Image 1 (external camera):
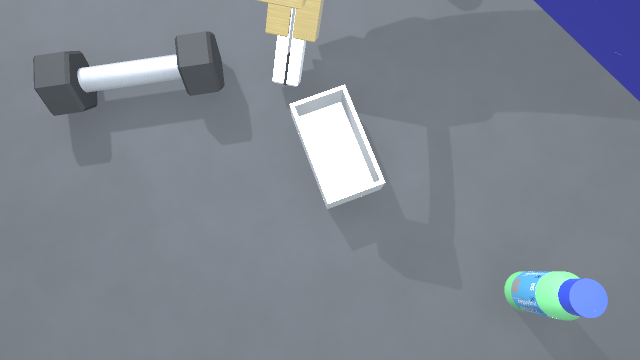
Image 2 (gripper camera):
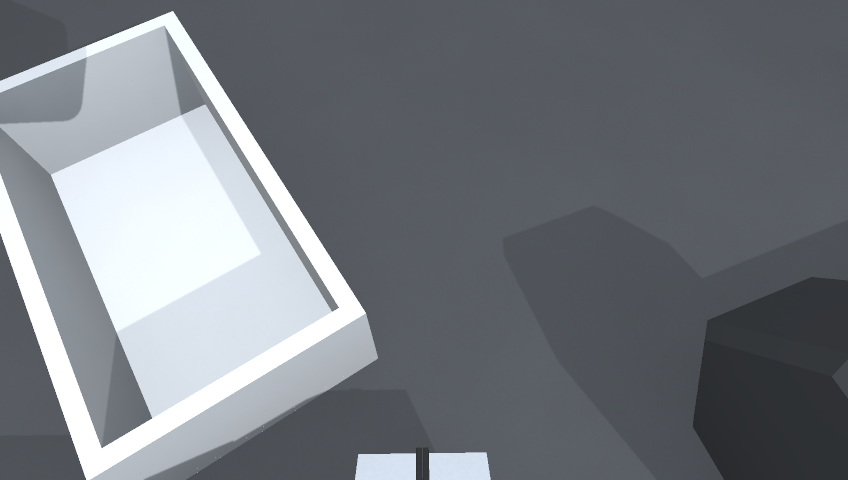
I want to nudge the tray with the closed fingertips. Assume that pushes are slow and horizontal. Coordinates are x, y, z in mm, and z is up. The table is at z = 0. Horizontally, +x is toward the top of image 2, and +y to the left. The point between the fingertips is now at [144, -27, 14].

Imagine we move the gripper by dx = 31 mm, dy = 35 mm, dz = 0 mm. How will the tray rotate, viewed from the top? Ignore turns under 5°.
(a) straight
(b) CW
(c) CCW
a
